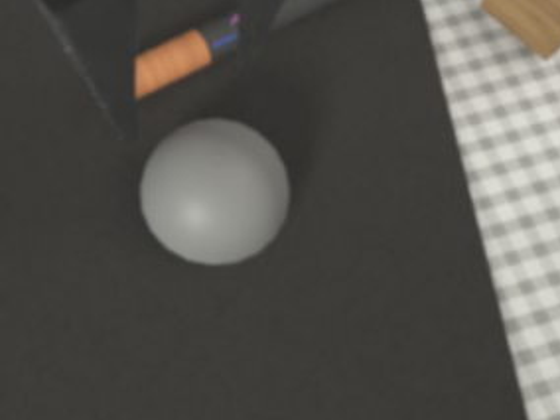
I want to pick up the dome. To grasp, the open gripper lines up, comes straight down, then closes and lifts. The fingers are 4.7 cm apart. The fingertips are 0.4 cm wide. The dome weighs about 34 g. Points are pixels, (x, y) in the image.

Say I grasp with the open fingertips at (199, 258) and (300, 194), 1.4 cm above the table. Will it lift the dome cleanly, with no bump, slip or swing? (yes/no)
no
